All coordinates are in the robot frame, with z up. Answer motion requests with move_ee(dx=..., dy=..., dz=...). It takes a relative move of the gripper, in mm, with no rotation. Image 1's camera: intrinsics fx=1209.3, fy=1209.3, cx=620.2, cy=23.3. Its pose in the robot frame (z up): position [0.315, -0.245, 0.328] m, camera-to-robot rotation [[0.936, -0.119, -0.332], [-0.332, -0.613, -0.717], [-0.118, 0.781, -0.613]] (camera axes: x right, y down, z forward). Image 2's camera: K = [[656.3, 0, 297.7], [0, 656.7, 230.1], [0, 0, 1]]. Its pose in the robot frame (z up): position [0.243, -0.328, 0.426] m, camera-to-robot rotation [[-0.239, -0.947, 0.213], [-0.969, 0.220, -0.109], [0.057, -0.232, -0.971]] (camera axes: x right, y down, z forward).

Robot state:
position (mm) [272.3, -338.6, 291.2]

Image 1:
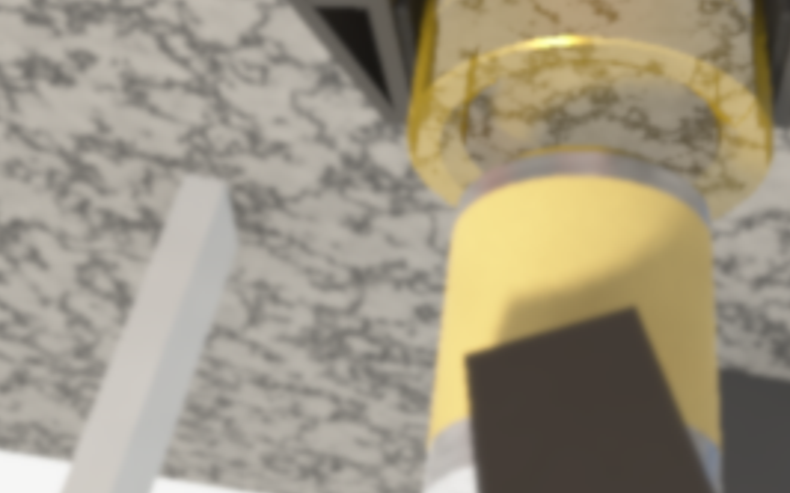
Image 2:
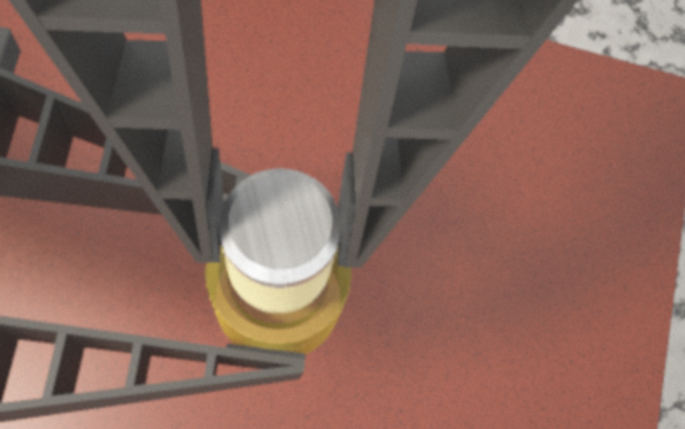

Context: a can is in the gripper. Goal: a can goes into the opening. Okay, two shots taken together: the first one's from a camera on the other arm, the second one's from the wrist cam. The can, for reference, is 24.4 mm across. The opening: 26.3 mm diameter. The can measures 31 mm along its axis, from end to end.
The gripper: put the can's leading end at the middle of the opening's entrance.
move_ee(dx=-0.2, dy=-0.1, dz=-5.6)

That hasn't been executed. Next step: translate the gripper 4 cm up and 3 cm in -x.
move_ee(dx=-30.0, dy=0.0, dz=40.0)
